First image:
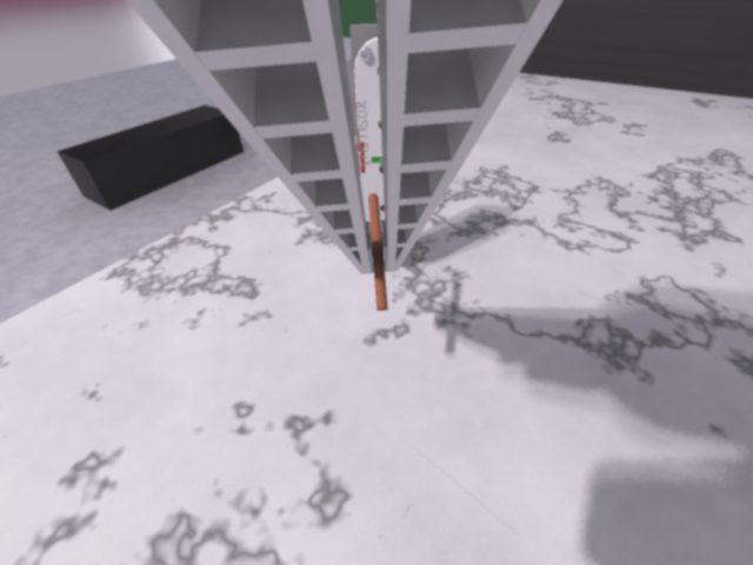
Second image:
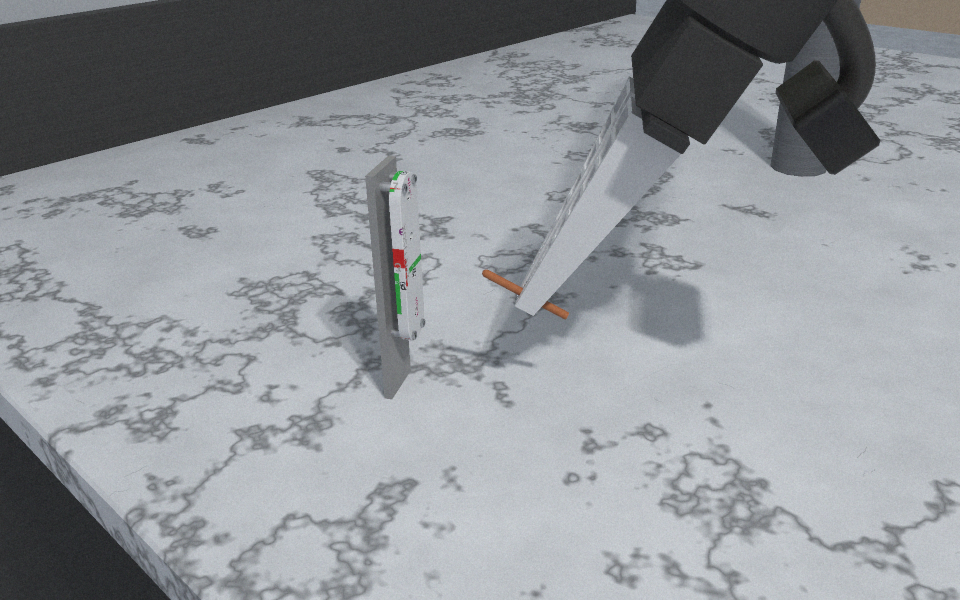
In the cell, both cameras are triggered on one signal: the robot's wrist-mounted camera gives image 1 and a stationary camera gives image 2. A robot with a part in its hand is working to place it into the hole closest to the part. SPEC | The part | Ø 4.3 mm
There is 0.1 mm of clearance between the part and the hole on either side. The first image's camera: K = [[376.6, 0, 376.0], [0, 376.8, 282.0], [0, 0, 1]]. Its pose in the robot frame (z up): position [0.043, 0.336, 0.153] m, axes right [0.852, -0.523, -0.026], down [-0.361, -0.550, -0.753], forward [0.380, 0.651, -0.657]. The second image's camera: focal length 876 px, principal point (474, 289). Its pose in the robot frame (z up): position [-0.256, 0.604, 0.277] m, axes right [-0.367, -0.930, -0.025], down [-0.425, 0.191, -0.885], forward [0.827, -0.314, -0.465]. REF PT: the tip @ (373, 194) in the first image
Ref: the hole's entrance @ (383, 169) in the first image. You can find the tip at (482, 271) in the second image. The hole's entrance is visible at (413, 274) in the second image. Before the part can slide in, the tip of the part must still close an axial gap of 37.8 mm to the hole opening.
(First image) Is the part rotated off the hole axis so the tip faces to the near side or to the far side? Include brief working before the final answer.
If it were straight, the part would be seen about 29° from end-on
It's seen about 57° from end-on
Its rear end leans 57 - 29 = 28° to the far side, so its tip points to the near side
Answer: Near side
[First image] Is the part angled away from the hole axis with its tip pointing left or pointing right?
Left
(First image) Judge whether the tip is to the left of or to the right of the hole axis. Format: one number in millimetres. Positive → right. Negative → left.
-2.1
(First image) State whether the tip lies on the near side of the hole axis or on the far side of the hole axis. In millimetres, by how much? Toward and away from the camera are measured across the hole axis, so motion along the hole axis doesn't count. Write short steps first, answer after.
The first image: tip at (373, 194), hole at (383, 169)
The second image: tip at (482, 271), hole at (413, 274)
Let g be the gap along the axis, d the offset away from the first image's camera, and s the offset to the right in the first image
s ≈ -2.1 mm
In the first image it looks 10.4 mm out along the axis: 0.42 g + 0.91 d + 0.01 s = 10.4
In the second image it looks 34.5 mm out along the axis: 0.94 g + 0.08 d + 0.32 s = 34.5
Solving: g = 37.9 mm, d = -6.1 mm
Answer: 6.1 mm to the near side
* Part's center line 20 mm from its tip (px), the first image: (376, 237)
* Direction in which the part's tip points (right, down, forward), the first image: [-0.07, -0.94, 0.33]
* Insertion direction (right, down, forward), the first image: [0.11, -0.66, 0.75]
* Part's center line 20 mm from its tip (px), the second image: (516, 289)
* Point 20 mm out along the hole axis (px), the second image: (450, 278)
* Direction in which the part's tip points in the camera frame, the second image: [-0.88, -0.46, -0.14]
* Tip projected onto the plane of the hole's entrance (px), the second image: (412, 263)
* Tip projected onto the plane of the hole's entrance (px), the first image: (382, 157)
